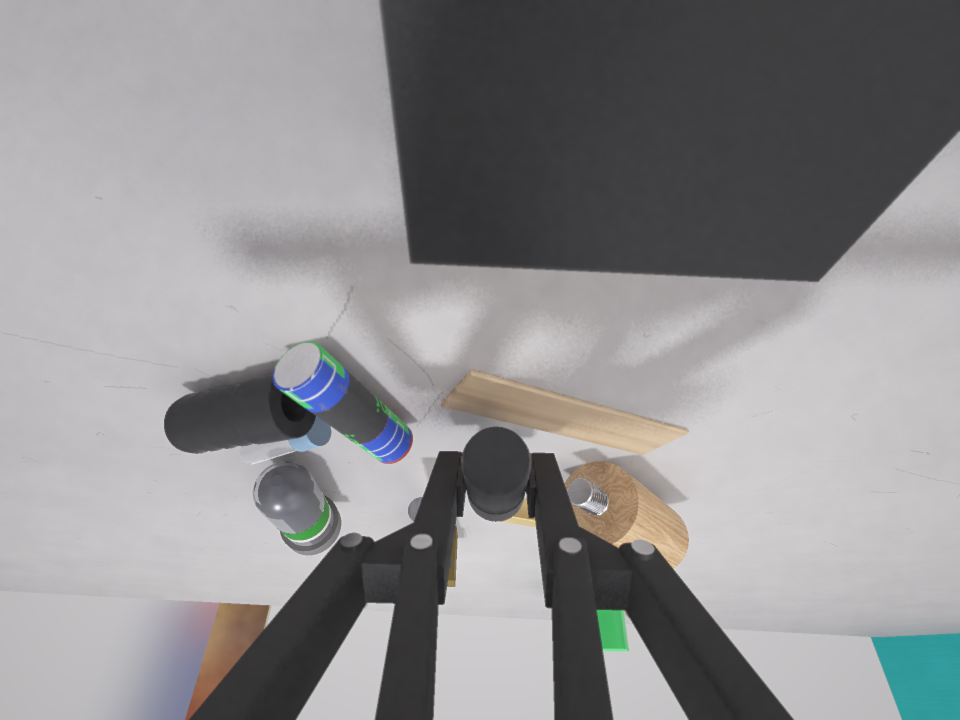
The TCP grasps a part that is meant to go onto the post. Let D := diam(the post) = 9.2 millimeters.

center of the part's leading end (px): [495, 492]
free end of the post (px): [420, 509]
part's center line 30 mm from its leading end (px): [496, 467]
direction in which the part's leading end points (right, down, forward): [0.03, 0.47, 0.88]
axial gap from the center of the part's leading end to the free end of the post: 21.3 mm
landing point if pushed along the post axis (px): [493, 510]
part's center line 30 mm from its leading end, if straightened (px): [499, 457]

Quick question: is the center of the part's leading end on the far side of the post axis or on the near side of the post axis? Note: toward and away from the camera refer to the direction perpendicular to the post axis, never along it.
near side

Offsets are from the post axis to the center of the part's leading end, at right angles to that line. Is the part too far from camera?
No

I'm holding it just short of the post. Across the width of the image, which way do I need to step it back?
To the left.

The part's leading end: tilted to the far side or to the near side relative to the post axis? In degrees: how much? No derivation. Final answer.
far side, 5°

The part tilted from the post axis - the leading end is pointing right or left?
right

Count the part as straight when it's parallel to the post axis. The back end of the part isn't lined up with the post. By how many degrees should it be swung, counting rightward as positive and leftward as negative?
+3°
